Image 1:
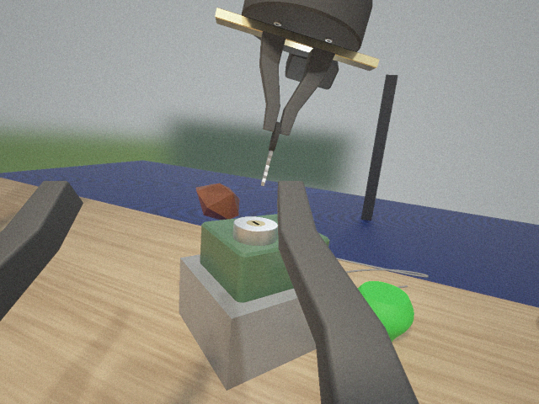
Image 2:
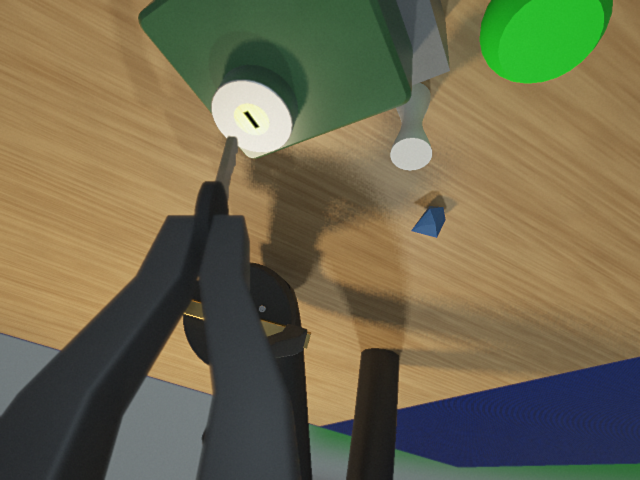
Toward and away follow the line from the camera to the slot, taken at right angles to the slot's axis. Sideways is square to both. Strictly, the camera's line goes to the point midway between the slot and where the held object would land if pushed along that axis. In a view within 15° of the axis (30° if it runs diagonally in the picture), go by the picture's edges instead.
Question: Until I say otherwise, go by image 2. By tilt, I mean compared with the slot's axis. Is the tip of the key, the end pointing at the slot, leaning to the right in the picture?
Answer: No
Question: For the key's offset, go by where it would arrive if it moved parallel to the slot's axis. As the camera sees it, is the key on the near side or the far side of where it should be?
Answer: the near side
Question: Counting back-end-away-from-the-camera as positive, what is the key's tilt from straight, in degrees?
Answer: -7 degrees
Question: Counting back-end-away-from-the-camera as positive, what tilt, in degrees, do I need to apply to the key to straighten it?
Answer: 7 degrees
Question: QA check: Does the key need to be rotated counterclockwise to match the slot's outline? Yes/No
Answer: Yes
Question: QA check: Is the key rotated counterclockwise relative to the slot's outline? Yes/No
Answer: No
